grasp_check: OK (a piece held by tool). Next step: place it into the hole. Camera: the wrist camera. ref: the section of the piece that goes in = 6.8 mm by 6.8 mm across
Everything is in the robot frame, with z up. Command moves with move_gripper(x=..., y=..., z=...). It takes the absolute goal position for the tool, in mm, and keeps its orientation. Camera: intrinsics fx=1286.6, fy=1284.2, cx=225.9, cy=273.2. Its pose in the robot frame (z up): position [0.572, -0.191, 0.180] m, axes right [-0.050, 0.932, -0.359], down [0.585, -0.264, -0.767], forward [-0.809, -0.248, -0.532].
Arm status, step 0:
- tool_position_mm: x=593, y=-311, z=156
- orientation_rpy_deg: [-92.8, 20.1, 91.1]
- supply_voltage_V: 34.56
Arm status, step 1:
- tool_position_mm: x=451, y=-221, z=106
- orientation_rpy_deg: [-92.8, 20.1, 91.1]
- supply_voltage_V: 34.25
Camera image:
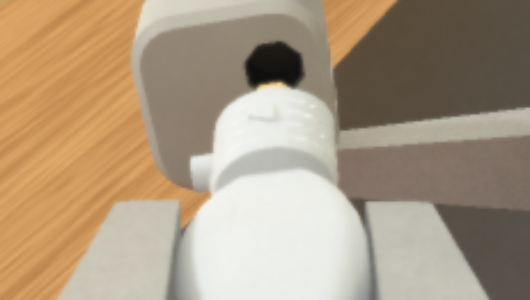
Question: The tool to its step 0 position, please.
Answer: move_gripper(x=593, y=-311, z=156)
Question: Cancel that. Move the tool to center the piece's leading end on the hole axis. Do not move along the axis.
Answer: move_gripper(x=451, y=-221, z=106)
